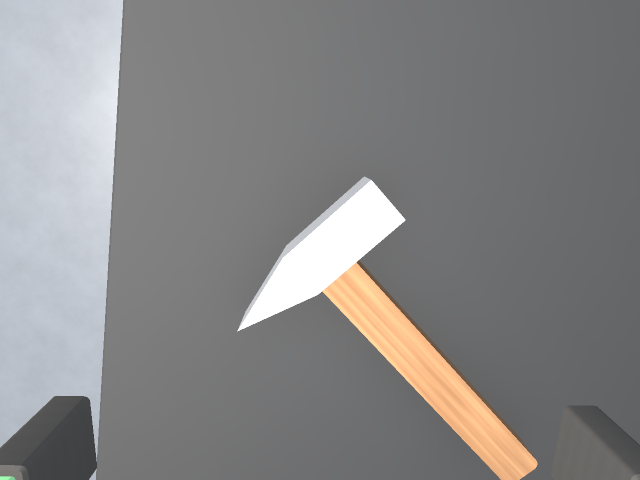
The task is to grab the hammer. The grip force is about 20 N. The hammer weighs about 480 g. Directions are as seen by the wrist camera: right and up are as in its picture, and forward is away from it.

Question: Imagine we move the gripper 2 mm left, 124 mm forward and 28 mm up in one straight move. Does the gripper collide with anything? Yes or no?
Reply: No
